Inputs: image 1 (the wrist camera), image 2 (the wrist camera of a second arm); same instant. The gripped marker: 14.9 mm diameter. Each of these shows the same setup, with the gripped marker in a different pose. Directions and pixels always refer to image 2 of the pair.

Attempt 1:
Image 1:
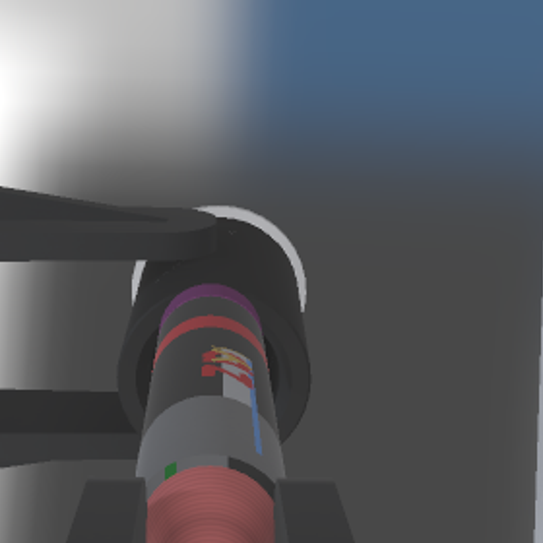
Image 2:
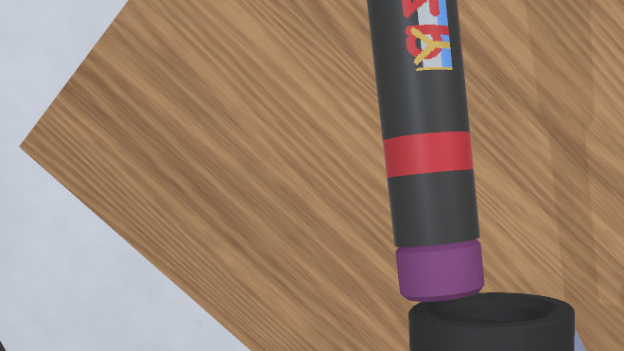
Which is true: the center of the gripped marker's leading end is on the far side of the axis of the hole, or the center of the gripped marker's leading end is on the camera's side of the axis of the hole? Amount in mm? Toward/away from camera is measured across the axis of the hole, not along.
camera's side, 0.1 mm

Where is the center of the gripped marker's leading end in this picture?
(443, 294)

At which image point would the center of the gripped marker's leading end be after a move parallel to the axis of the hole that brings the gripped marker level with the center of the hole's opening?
(443, 308)

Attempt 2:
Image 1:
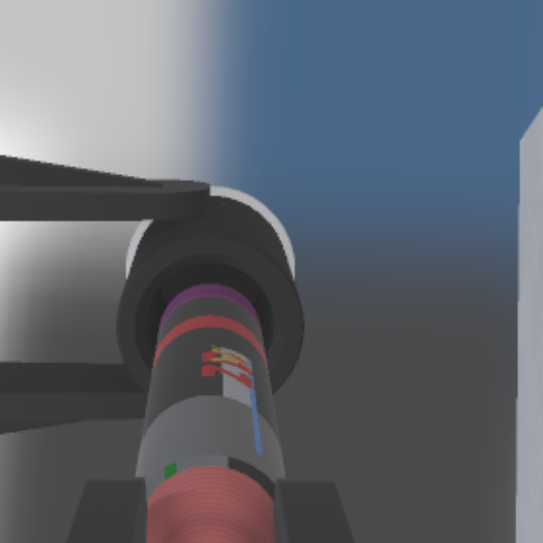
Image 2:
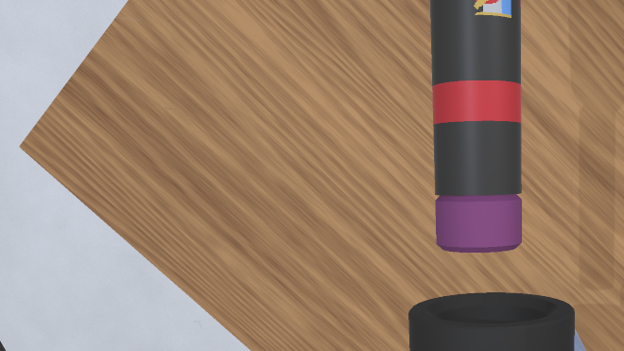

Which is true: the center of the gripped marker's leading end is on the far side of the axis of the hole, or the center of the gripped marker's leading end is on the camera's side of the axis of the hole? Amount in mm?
0.0 mm

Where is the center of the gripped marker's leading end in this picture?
(479, 248)

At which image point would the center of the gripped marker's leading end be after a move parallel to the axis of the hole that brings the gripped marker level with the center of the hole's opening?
(480, 307)

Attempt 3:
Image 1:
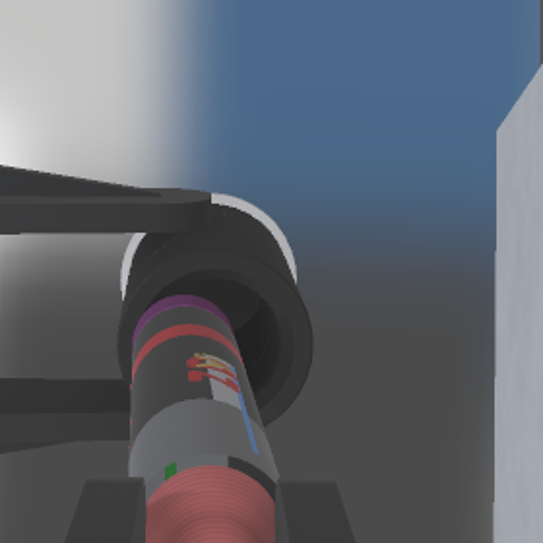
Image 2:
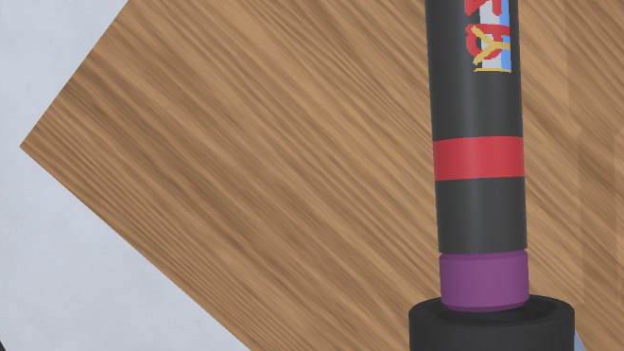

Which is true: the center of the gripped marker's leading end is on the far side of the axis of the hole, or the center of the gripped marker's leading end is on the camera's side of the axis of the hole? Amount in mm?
camera's side, 4.7 mm

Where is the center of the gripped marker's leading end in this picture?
(485, 304)

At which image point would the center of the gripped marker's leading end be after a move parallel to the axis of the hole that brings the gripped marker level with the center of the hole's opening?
(485, 313)

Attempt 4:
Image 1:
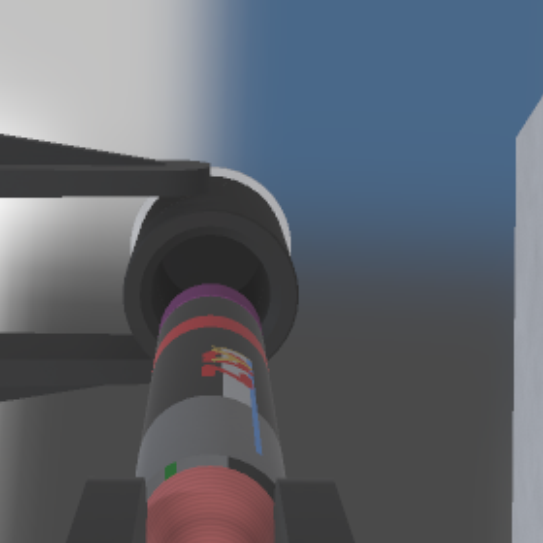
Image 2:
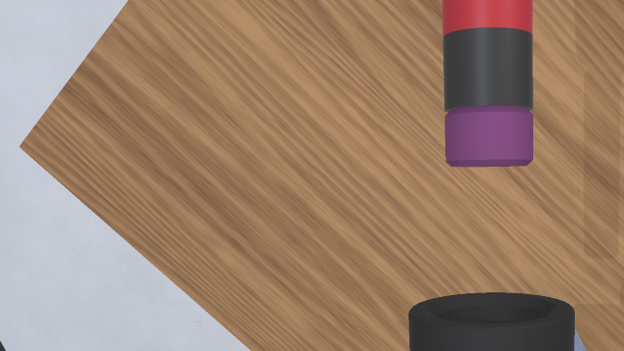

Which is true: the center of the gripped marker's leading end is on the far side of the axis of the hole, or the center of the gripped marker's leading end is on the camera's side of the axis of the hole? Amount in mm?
0.0 mm

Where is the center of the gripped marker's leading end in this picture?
(489, 166)

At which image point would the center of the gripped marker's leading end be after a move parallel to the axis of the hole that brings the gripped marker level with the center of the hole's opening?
(491, 307)

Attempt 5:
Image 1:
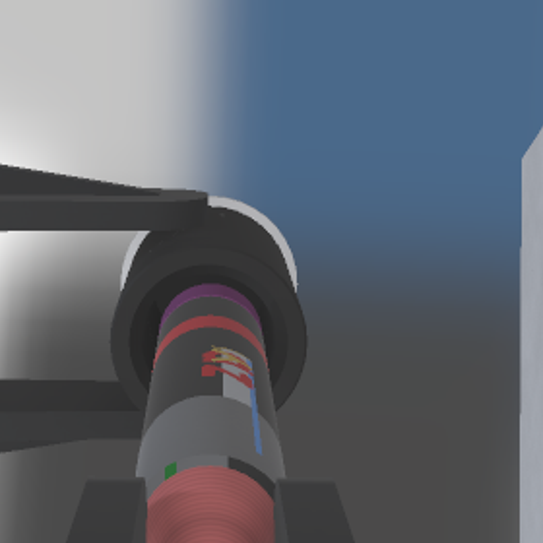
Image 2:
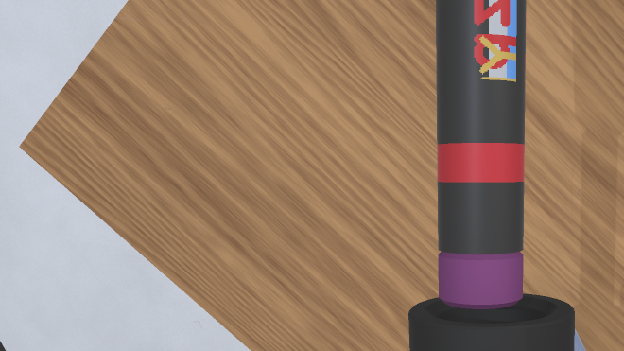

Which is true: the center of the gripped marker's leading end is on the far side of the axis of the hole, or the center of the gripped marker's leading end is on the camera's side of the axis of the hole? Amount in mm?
far side, 0.3 mm

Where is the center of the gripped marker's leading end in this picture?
(480, 301)

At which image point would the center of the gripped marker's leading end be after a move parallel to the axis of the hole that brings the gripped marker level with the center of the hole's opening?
(480, 307)
